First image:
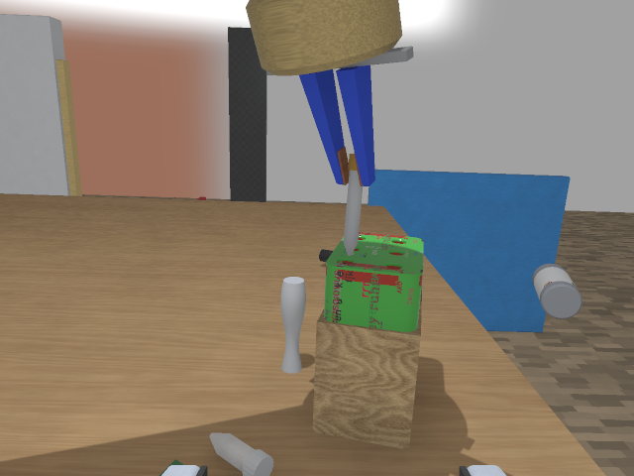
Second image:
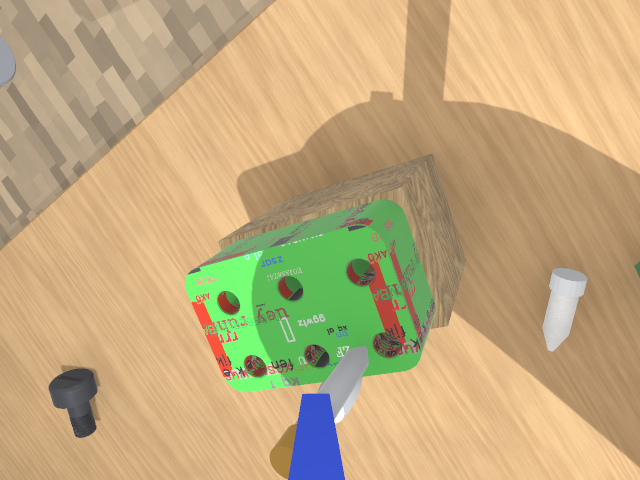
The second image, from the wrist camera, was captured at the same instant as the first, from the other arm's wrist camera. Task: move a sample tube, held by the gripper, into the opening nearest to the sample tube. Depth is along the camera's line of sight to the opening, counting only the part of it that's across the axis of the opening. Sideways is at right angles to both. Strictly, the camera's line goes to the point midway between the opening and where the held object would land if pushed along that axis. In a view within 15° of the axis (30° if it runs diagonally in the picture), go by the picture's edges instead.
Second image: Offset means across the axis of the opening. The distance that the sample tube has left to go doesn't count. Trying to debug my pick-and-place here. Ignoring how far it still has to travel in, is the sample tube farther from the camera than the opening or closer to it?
Farther
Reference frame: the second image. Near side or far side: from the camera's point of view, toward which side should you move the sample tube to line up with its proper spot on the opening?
Near side
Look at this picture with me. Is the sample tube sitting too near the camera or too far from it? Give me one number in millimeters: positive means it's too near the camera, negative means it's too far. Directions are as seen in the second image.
-5.0 mm
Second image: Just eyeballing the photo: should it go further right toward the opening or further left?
It should go further right.
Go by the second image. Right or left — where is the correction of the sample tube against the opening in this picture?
Right
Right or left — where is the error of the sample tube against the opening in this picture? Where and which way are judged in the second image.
Left
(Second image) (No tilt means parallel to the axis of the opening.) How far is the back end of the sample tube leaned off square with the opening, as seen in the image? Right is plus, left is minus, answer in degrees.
-3°
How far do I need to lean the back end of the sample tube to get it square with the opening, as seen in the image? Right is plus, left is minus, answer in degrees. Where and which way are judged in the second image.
3°
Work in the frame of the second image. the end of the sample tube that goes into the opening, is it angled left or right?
right
